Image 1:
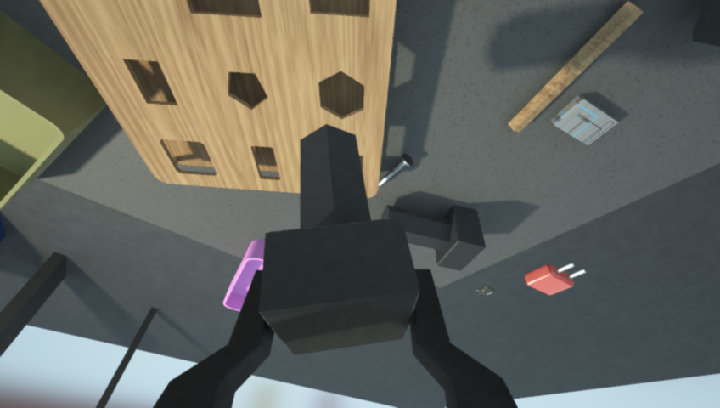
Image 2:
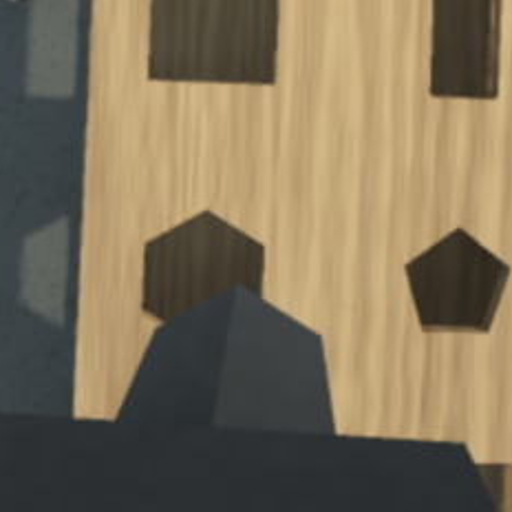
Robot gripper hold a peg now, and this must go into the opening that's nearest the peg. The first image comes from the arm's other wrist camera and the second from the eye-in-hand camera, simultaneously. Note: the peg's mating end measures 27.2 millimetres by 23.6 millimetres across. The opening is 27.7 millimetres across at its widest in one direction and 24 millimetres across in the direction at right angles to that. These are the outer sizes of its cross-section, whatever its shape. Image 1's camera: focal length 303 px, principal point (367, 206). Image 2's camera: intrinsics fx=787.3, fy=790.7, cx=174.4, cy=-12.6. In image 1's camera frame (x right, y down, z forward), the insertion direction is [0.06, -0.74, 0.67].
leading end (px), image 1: (329, 149)
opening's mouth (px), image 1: (341, 96)
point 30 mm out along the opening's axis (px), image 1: (334, 128)
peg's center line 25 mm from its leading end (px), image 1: (333, 191)
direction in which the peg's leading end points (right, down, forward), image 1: [-0.14, -0.77, 0.62]
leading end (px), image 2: (237, 381)
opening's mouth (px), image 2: (203, 280)
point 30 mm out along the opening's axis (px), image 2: (223, 346)
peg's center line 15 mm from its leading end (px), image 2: (231, 433)
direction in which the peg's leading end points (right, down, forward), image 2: [0.13, 0.07, 0.99]
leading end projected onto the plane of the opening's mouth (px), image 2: (204, 273)
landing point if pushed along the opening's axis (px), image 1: (341, 99)

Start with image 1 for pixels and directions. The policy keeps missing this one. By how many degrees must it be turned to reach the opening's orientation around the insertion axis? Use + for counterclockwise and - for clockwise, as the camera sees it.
-3°

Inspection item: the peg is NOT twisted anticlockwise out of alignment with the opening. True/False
False

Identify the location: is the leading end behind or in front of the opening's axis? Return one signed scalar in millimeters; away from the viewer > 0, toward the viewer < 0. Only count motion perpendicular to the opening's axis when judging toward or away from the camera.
1.3

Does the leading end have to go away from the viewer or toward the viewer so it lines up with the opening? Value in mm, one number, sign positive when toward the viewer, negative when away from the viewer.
1.3

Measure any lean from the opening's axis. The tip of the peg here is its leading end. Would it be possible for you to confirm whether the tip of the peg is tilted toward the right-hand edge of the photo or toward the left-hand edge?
It is tilted toward the left-hand edge.

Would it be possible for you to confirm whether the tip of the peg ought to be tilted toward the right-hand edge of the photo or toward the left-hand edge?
It ought to be tilted toward the right-hand edge.
